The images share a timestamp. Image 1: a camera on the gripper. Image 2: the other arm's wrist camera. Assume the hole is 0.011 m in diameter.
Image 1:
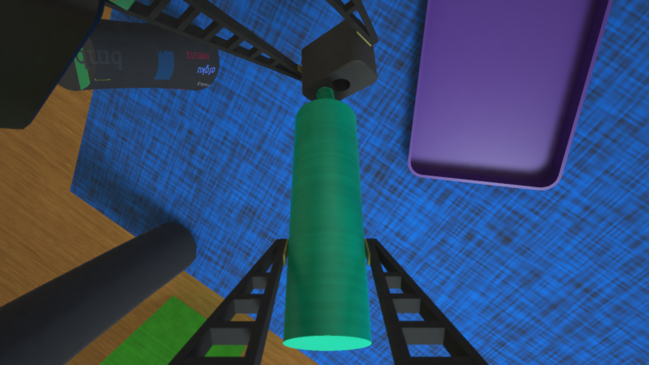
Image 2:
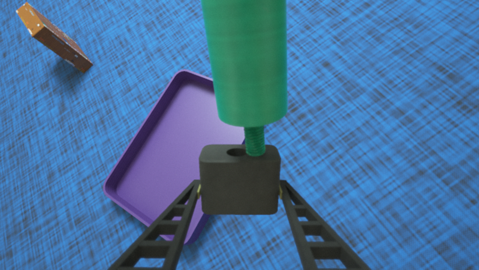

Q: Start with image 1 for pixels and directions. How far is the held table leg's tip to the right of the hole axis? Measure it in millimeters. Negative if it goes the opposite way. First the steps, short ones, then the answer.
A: Tip at [325, 93], hole at [340, 85]
Gap along the axis ≈ 1.1 mm
Pushed straight in, it lands at [325, 91]
Its miss has a component of 15.4 px left
Scale that way ≈ 1.78 px/mm
Offset = 15.4 / 1.78 = 8.7 mm
So: -8.7
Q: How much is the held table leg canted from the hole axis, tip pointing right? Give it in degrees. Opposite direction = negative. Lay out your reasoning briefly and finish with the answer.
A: Tip at [325, 93]
50 mm back along its center line: [325, 162]
If it were straight, that would be at [329, 173]
The difference has a component of 2.4 px left
At about 2.02 px/mm, that's 2.4 / 2.02 = 1.2 mm
Its back end leans asin(1.2 / 50) = 1° that way, so its tip points right
So: +1
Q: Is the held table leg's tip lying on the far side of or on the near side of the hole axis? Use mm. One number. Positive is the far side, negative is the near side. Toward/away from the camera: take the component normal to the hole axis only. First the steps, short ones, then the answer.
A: Image 1: tip at [325, 93], hole at [340, 85]
Image 2: tip at [255, 151], hole at [236, 152]
Let g be the gap along the axis, d the offset away from image 1's camera, and s the offset to the right in image 1
s ≈ -8.6 mm
In image 1 it looks 3.5 mm out along the axis: 0.78 g + 0.63 d + 0.02 s = 3.5
In image 2 it looks 9.7 mm across the axis (right is positive): 0.59 d - 0.81 s = 9.7
Solving: g = 1.0 mm, d = 4.6 mm
So: +4.6
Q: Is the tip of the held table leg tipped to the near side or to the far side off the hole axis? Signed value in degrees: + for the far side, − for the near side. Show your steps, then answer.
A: If it were straight, the held table leg would be seen about 52° from end-on
It's seen about 40° from end-on
Its back end leans 52 - 40 = 12° to the near side, so its tip points to the far side
So: +12
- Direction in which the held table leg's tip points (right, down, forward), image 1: [0.00, -0.82, 0.57]
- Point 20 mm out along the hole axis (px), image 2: [236, 114]
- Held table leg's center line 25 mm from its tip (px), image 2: [252, 106]
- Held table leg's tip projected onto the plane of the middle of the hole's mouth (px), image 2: [255, 153]
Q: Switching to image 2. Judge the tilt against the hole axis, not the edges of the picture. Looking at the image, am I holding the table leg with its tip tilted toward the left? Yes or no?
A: No
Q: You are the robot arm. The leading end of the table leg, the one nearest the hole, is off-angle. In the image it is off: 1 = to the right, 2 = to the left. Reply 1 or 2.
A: 1
